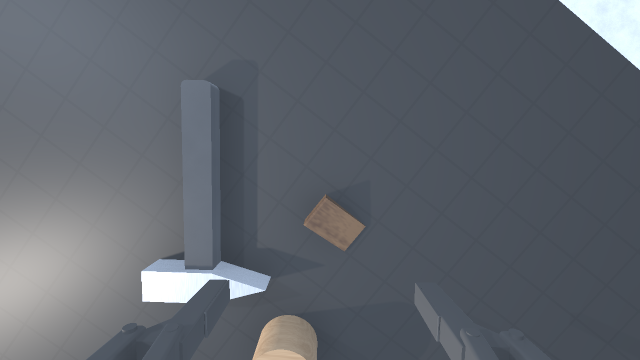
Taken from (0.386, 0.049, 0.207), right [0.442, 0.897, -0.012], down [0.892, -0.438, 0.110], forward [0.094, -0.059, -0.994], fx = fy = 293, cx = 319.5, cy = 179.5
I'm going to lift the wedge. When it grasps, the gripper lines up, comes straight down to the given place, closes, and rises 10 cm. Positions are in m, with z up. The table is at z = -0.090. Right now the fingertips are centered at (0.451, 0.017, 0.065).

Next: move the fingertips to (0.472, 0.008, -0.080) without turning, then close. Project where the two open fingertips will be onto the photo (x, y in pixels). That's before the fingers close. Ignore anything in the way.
(278, 242) and (371, 243)

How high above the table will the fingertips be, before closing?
0.010 m

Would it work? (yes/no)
no
